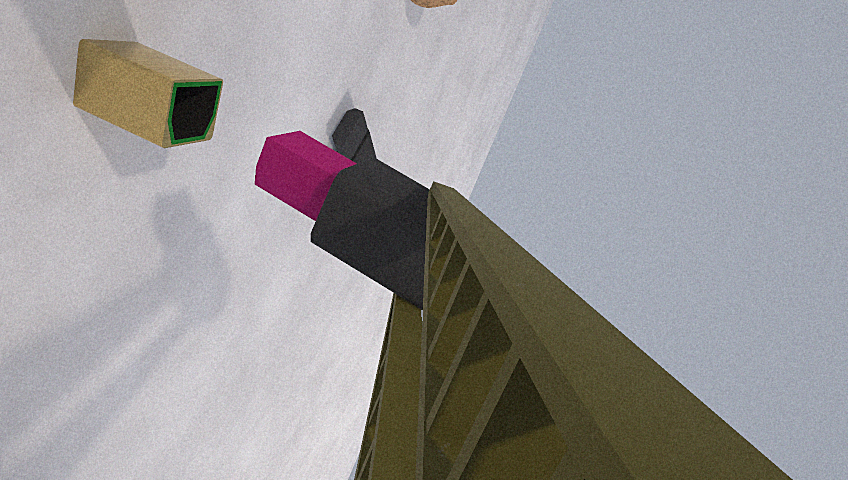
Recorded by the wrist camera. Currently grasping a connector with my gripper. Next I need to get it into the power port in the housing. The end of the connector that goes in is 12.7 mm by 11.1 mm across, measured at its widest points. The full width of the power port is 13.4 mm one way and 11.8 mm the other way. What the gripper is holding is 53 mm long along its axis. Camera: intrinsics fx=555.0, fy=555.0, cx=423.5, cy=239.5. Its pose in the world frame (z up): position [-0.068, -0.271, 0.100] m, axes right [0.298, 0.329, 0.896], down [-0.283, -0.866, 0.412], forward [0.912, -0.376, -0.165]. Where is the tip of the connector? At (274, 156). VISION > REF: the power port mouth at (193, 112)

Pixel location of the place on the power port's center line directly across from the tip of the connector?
(285, 153)
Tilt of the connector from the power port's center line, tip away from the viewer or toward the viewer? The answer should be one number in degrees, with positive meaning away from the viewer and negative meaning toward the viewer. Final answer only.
-3
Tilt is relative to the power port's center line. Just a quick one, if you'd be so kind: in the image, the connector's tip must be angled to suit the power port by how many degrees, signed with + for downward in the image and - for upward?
+6°
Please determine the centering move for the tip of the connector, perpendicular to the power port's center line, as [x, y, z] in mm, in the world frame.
[4.1, 0.1, 0.0]
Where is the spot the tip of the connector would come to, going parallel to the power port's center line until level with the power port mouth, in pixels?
(180, 114)
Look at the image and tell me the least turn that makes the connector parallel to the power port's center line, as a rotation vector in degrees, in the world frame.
[-7, 0, 0]
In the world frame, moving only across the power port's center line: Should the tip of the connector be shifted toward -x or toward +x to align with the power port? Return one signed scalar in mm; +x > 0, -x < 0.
4.1
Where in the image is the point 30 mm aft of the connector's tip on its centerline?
(398, 230)
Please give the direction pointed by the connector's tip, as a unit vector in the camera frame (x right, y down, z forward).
[-0.85, -0.51, 0.12]
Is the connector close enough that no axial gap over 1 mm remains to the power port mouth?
No
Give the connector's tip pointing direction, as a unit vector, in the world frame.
[0.00, 0.11, -0.99]
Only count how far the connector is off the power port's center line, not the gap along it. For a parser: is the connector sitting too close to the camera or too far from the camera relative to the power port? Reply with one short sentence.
It is too close to the camera.
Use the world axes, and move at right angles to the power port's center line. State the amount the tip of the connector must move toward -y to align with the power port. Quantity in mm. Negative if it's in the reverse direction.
-0.1
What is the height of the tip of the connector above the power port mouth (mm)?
23.3 mm
